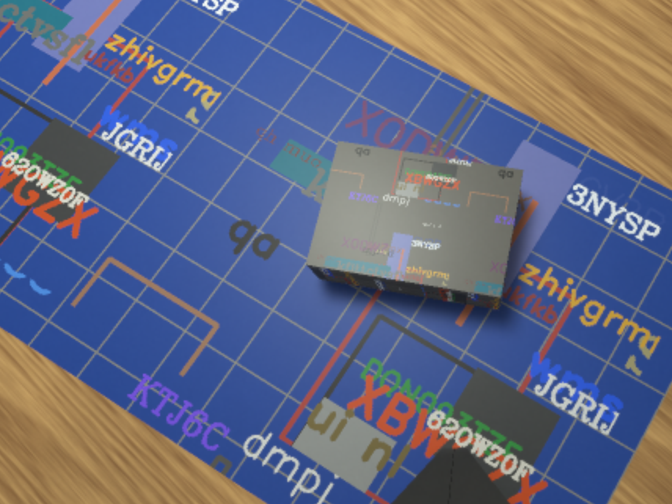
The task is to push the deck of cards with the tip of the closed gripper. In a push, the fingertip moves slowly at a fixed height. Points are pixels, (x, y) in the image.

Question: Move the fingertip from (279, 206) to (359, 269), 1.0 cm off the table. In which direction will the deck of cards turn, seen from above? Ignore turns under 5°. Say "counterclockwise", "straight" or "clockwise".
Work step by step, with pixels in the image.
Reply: In the image, it goes mostly right.
The center of mass is at (419, 226).
The push's line passes below the center of mass.
Pushing right, below the center of mass, turns it counterclockwise.
Answer: counterclockwise
